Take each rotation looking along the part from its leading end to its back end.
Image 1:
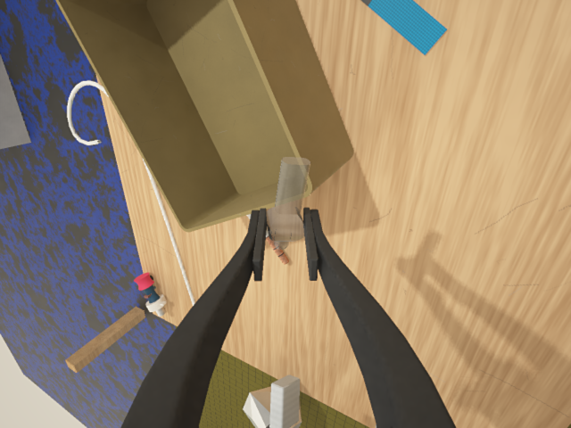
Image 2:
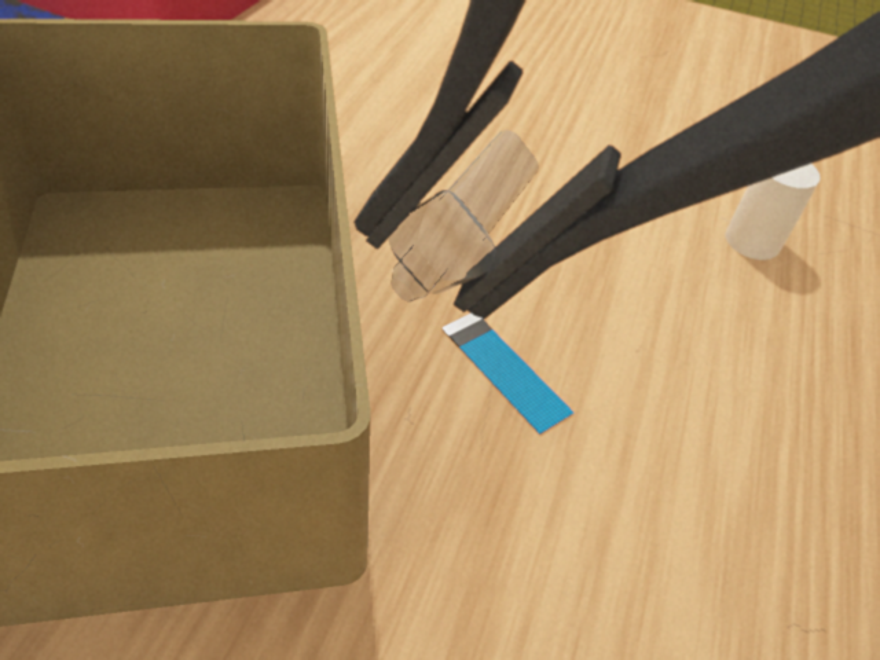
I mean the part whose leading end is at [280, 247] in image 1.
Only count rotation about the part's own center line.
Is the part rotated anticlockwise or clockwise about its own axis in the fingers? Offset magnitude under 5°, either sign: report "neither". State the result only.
clockwise
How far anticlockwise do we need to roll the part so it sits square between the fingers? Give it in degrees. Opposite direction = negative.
+9
